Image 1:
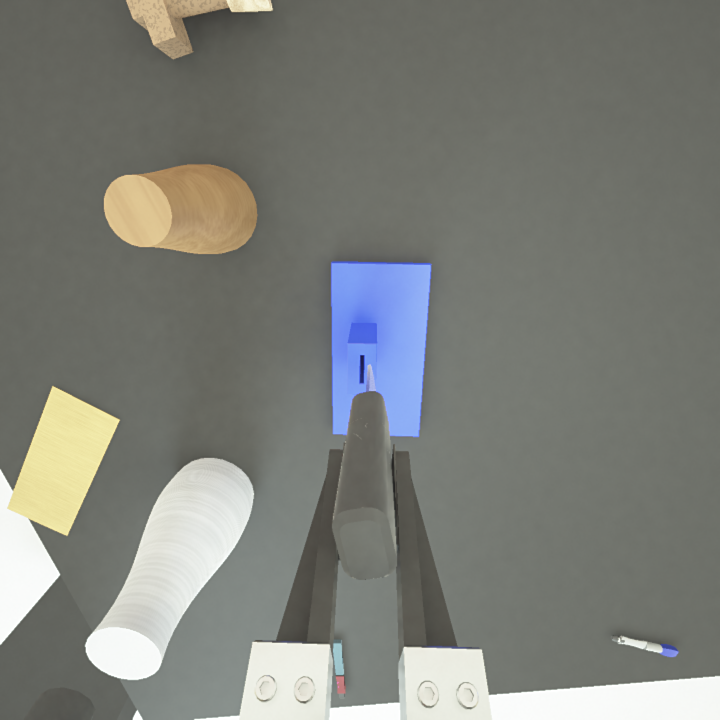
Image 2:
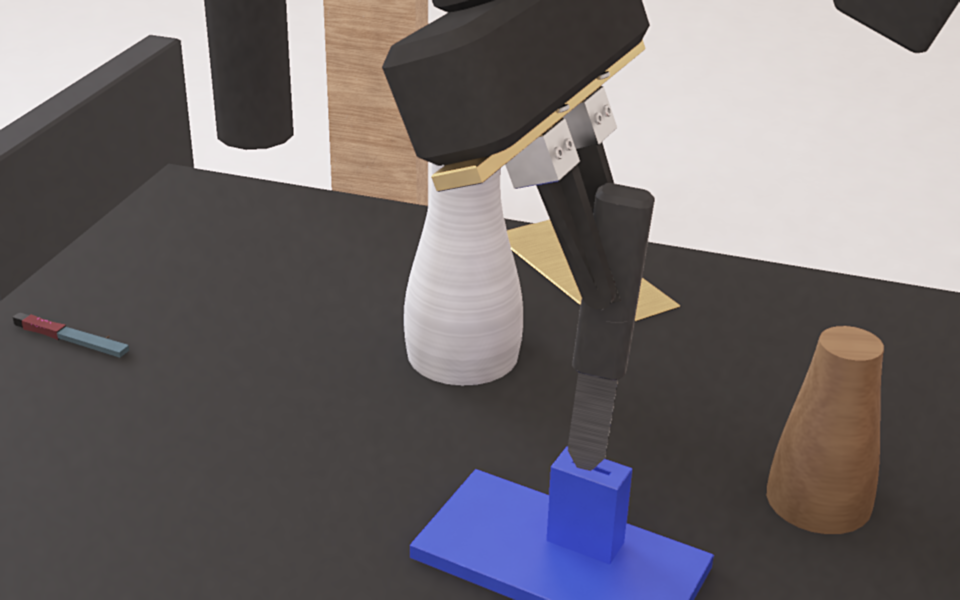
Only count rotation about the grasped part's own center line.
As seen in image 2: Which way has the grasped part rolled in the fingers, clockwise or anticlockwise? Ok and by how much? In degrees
12° anticlockwise
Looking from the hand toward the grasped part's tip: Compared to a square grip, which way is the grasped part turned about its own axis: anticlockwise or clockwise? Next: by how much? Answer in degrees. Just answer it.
12° anticlockwise
